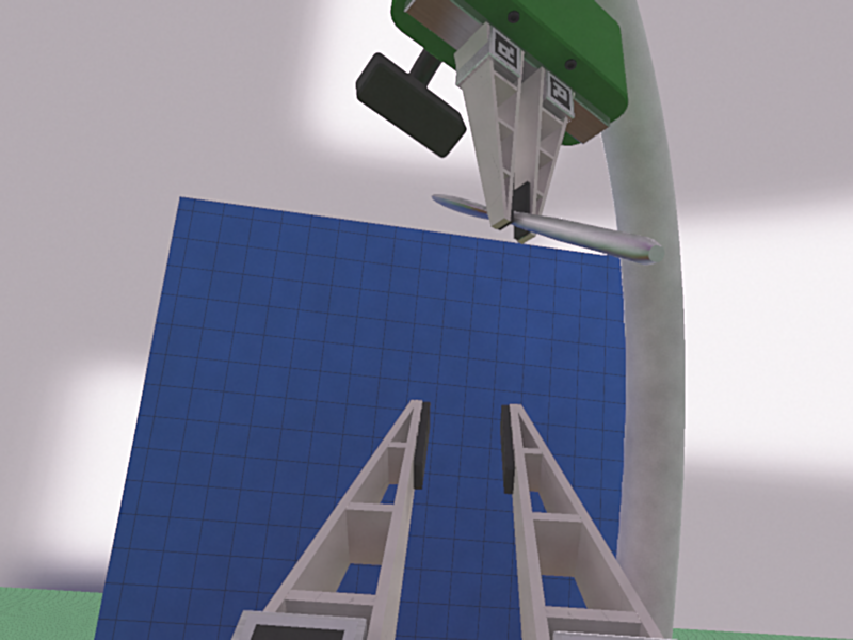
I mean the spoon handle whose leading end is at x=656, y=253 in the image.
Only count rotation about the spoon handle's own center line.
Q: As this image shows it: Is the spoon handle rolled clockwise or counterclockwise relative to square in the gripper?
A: counterclockwise
